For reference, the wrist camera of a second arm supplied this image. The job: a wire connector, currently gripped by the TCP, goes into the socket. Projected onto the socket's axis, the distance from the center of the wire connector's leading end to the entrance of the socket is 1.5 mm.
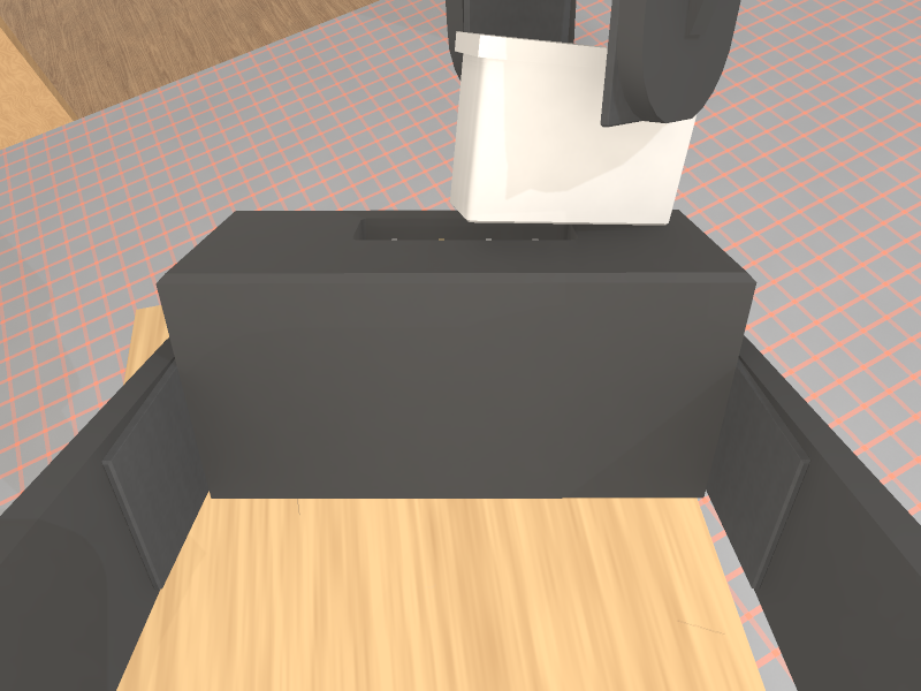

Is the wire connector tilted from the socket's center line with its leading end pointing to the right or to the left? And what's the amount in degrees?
5.6 deg left

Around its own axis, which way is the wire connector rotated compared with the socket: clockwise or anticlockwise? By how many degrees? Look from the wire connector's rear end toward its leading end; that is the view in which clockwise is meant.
15.5 deg anticlockwise

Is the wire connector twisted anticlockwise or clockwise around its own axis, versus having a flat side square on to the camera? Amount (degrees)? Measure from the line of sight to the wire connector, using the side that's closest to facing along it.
26.4 deg anticlockwise

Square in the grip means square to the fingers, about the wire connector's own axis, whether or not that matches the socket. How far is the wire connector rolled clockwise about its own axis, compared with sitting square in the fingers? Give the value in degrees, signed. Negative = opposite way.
28.3

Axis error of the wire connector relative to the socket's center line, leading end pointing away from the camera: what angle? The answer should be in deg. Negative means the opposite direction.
-1.5

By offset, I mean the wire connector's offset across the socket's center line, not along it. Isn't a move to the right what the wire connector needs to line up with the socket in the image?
No

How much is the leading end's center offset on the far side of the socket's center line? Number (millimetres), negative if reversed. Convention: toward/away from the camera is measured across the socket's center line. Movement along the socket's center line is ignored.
2

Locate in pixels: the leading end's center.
(559, 214)

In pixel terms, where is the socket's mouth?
(465, 228)

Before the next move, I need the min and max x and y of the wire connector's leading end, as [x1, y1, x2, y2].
[448, 202, 670, 226]

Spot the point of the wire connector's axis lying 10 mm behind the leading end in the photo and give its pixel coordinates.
(574, 132)

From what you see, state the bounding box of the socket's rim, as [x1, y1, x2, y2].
[351, 217, 579, 240]

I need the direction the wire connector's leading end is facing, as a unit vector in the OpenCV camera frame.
[-0.10, 0.88, 0.46]

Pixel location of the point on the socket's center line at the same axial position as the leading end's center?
(465, 216)

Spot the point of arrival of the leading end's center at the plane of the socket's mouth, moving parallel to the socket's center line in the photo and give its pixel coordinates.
(558, 226)

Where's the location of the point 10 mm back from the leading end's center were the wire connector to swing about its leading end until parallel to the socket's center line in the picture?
(566, 131)
